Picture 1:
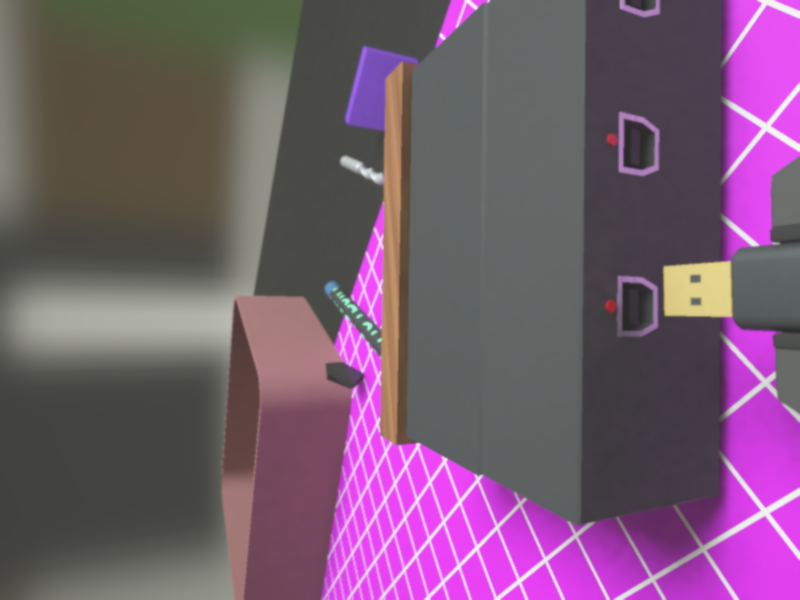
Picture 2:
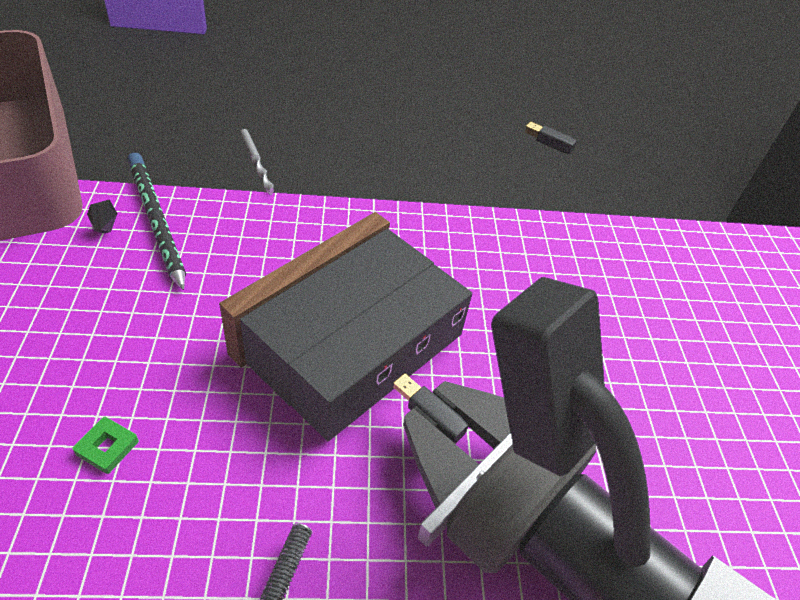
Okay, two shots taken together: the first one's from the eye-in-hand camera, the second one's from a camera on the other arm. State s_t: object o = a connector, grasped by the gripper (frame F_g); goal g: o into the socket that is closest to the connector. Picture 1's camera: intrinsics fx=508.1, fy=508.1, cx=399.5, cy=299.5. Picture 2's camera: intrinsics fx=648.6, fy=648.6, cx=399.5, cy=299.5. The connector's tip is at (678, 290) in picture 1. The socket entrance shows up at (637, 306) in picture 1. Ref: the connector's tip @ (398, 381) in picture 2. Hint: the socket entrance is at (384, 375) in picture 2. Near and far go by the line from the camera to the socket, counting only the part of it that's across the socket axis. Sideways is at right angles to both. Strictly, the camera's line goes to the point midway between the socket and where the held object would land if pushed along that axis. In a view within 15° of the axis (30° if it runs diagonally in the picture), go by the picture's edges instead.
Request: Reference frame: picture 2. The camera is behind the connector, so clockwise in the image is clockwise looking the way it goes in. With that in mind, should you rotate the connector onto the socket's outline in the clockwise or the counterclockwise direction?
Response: Rotate it in the clockwise direction.
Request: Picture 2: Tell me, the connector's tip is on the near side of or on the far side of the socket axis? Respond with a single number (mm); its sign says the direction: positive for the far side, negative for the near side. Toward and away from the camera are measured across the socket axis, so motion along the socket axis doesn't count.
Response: +1.5
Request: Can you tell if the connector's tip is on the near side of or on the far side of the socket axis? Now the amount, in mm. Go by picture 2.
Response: 1.5 mm to the far side
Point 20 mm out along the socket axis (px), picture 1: (753, 307)
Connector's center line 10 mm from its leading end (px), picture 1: (739, 288)
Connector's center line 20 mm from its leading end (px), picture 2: (427, 406)
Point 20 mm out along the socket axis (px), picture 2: (412, 399)
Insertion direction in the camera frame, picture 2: [-0.71, -0.56, 0.41]
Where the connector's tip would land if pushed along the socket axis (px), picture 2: (387, 372)
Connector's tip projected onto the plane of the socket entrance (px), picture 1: (638, 291)
